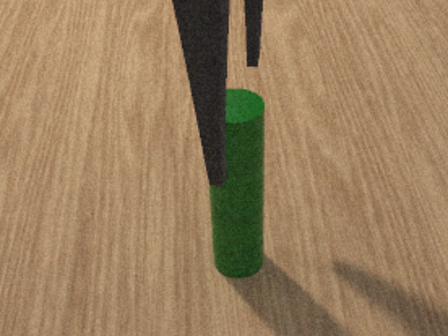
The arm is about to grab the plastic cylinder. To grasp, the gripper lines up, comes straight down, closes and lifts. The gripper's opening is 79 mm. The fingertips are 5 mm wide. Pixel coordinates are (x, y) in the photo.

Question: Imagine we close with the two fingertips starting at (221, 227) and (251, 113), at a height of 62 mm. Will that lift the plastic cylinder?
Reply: Yes
